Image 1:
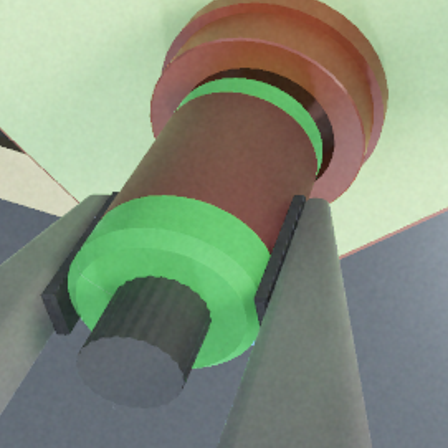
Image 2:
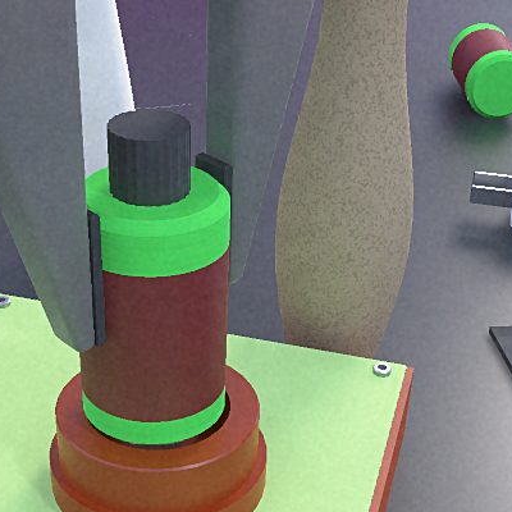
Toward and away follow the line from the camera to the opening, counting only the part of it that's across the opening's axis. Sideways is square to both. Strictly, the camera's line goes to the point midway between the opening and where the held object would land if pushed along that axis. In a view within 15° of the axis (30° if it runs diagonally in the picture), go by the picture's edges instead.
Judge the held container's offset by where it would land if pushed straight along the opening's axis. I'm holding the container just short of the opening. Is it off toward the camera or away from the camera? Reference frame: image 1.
It's off away from the camera.

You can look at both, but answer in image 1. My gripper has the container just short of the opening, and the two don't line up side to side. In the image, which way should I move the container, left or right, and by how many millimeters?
Right, 1 mm

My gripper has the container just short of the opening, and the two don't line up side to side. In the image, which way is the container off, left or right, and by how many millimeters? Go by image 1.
Left, 1 mm
